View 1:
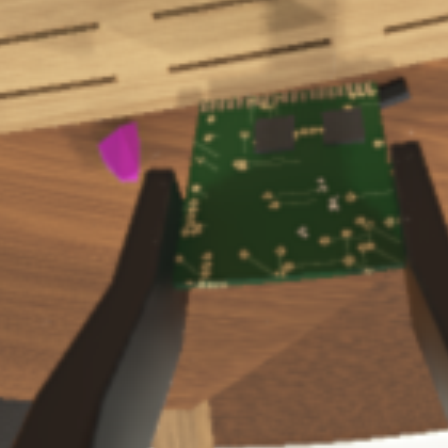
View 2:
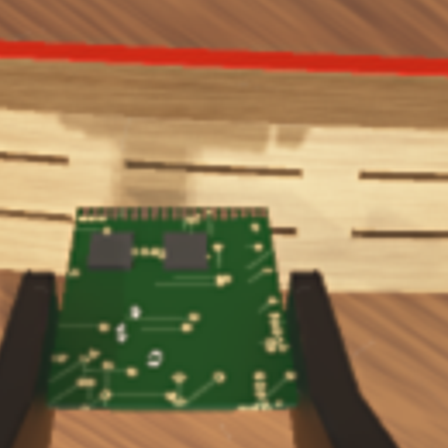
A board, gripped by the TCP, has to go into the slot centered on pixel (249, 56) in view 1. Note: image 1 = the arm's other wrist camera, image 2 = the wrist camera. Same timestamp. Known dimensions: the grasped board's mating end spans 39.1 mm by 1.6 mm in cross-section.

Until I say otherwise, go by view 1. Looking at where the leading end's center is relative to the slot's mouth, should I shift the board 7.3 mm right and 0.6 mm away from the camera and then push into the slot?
Not yet. That move goes the wrong way. Swing the board's rear end 6° right and 4° away from the camera, pivoting on its leading end. Shift the board 7.3 mm left and 0.6 mm away from the camera. Then push it straight in.
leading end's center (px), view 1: x=287, y=94
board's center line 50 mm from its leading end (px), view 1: x=287, y=268
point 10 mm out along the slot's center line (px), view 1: x=253, y=83
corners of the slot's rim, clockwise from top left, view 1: x=168, y=67, x=330, y=38, x=331, y=45, x=170, y=73
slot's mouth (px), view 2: x=212, y=170
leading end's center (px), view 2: x=172, y=209
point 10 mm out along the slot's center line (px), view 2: x=209, y=193
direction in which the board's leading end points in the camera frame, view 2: [0.00, -0.42, 0.91]
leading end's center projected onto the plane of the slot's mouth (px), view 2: x=179, y=169
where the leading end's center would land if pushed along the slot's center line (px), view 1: x=279, y=50
